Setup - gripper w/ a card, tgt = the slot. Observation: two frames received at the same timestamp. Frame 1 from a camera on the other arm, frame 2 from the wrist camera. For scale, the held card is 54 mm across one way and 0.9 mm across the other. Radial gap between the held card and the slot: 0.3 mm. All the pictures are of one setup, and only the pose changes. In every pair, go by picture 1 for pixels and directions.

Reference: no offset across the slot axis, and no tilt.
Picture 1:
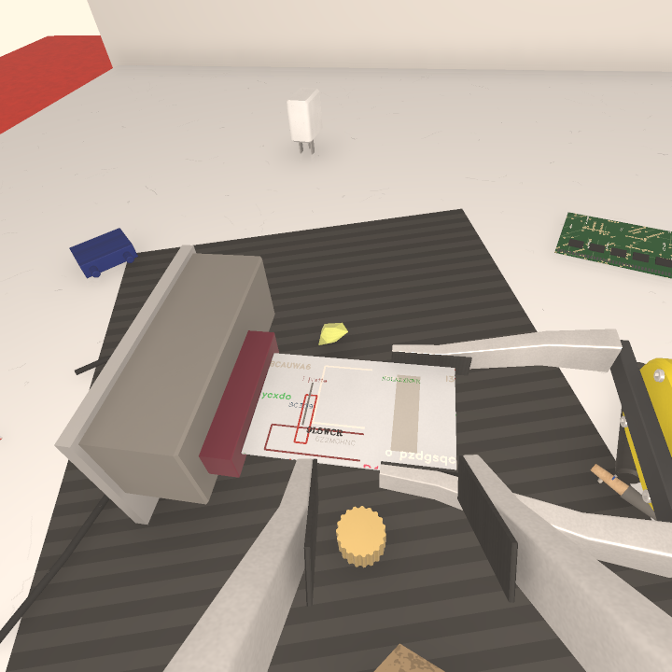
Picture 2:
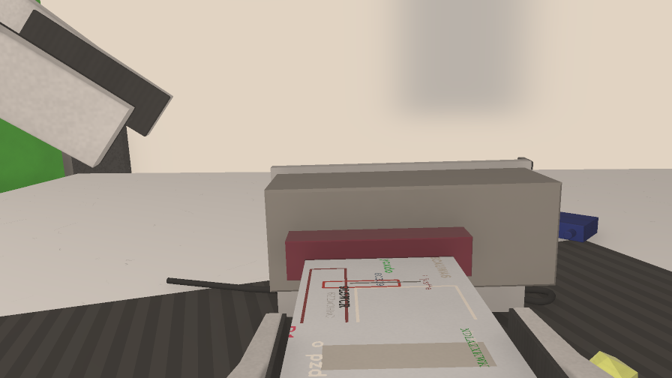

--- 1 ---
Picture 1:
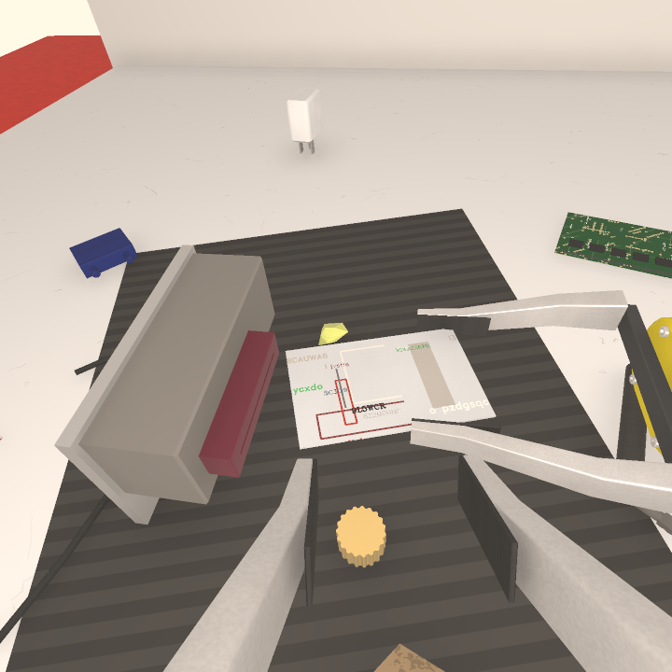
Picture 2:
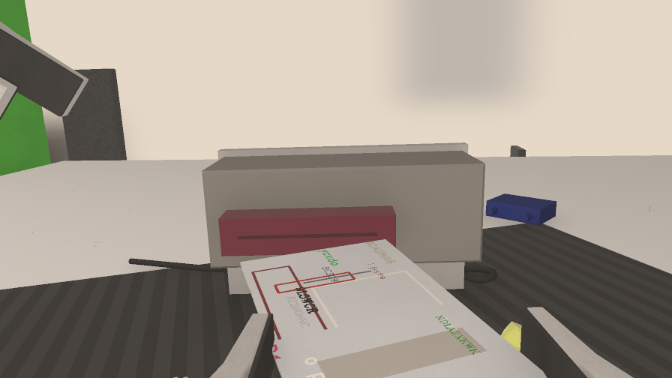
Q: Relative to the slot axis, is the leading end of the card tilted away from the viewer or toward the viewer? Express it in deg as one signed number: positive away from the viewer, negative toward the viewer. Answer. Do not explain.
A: -14

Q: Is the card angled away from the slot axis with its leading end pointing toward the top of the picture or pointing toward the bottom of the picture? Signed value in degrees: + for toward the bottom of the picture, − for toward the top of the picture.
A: 14

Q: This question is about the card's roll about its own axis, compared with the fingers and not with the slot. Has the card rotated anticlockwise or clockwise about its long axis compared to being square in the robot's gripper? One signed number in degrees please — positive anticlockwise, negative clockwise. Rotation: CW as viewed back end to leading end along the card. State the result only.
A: -1
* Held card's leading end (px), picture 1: (291, 395)
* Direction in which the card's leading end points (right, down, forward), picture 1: [-0.98, 0.14, -0.12]
